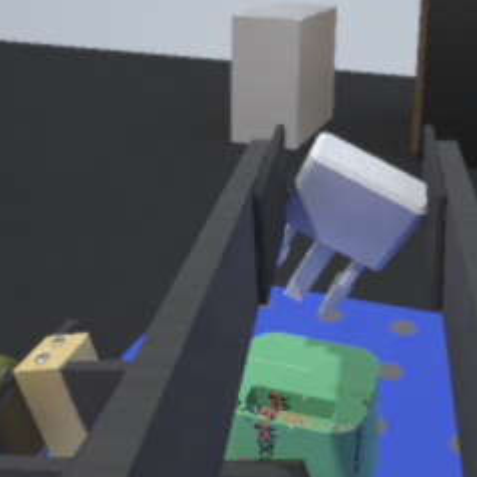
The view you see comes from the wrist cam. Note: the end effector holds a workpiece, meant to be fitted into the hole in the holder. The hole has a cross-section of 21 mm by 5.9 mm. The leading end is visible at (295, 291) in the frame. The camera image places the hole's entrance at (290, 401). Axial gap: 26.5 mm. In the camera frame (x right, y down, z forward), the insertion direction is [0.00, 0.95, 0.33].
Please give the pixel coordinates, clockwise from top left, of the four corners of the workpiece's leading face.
(264, 265), (332, 301), (326, 317), (256, 280)
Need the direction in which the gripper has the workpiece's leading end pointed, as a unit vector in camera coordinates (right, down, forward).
[-0.34, 0.65, 0.68]
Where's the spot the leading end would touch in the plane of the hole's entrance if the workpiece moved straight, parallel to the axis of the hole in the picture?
(296, 386)
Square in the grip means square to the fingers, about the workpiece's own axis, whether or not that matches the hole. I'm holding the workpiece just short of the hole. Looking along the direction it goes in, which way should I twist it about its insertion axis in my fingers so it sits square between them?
Counterclockwise
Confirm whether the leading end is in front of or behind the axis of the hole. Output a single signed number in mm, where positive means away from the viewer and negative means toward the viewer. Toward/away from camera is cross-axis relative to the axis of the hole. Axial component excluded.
4.8
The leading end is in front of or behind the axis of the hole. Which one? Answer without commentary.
Behind
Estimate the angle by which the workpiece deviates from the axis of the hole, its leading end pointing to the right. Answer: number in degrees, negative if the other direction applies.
-18
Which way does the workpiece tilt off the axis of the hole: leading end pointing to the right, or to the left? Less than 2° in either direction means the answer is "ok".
Left
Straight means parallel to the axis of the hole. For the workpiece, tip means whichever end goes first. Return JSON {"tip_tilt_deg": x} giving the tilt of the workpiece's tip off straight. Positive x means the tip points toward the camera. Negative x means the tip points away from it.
{"tip_tilt_deg": -28}
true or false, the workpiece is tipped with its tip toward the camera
false
